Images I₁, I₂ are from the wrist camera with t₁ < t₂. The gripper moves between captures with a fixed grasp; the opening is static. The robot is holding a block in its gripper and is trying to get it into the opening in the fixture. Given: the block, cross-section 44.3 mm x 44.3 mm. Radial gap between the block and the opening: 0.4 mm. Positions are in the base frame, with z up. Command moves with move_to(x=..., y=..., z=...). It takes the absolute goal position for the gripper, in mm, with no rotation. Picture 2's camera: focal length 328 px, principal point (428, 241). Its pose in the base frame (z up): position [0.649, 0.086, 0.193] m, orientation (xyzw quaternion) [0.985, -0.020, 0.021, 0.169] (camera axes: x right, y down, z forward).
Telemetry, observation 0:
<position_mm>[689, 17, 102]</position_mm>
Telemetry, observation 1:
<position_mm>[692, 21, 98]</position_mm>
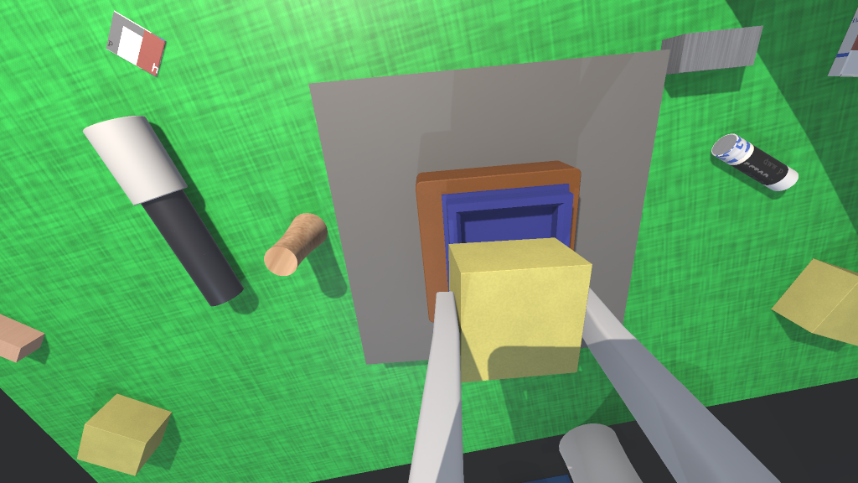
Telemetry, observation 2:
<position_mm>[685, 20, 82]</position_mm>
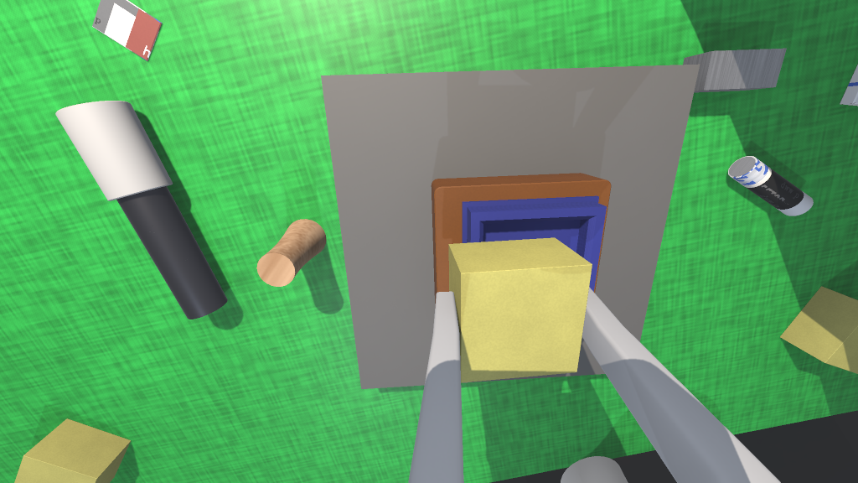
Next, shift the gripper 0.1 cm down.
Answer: move_to(x=685, y=20, z=81)
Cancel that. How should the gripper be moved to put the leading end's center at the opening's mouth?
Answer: move_to(x=701, y=25, z=78)
